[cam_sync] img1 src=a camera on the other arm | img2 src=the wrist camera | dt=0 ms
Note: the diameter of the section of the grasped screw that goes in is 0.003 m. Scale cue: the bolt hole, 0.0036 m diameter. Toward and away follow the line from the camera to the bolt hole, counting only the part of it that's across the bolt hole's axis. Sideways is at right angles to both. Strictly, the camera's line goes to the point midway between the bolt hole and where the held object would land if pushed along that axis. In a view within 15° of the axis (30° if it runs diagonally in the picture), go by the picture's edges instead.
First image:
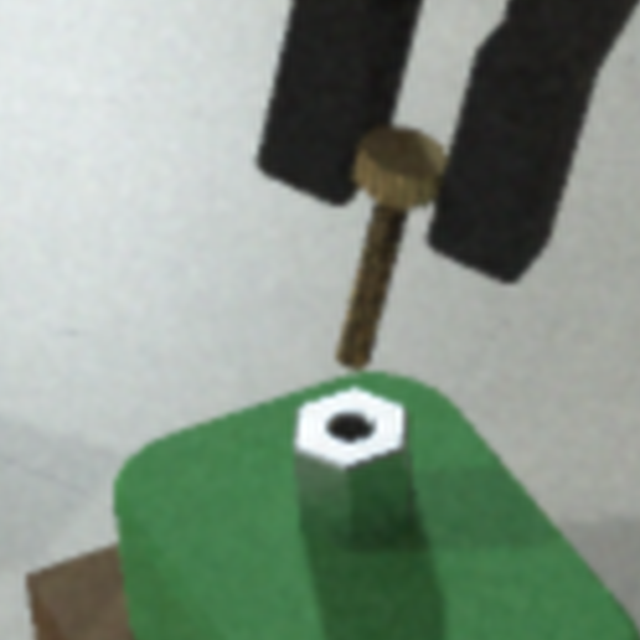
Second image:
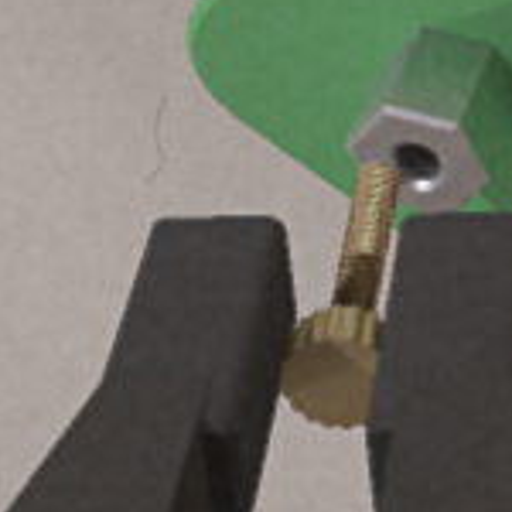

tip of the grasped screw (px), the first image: [352, 360]
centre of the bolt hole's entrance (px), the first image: [351, 426]
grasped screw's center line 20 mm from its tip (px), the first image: [402, 163]
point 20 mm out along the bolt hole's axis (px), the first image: [336, 230]
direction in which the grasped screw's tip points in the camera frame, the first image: [-0.29, 0.70, 0.65]
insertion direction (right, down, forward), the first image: [-0.04, 0.70, 0.71]
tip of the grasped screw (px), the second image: [378, 178]
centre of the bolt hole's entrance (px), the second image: [415, 166]
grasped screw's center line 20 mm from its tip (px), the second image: [341, 371]
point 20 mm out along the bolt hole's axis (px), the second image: [318, 374]
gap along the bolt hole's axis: 4.6 mm
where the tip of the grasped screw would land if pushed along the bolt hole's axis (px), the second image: [399, 134]
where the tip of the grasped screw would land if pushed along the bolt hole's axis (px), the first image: [355, 403]

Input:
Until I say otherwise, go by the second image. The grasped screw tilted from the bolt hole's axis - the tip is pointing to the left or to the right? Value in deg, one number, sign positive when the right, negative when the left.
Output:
-9

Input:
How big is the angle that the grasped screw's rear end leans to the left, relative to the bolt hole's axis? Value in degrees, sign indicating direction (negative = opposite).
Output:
-9

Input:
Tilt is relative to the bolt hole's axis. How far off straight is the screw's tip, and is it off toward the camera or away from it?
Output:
12°, away from the camera

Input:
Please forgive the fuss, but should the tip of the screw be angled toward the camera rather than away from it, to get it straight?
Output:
Yes

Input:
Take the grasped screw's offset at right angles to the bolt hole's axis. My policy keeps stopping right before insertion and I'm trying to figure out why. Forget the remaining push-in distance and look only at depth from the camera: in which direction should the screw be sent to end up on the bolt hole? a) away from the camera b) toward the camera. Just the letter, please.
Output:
a

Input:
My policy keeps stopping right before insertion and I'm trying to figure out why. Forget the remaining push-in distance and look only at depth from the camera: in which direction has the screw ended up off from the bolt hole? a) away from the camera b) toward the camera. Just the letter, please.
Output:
b

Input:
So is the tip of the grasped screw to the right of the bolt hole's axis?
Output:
no

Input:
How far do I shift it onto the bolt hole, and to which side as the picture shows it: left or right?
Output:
1.9 mm to the right

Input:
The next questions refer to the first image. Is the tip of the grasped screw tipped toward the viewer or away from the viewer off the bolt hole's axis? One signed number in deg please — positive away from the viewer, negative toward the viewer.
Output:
0
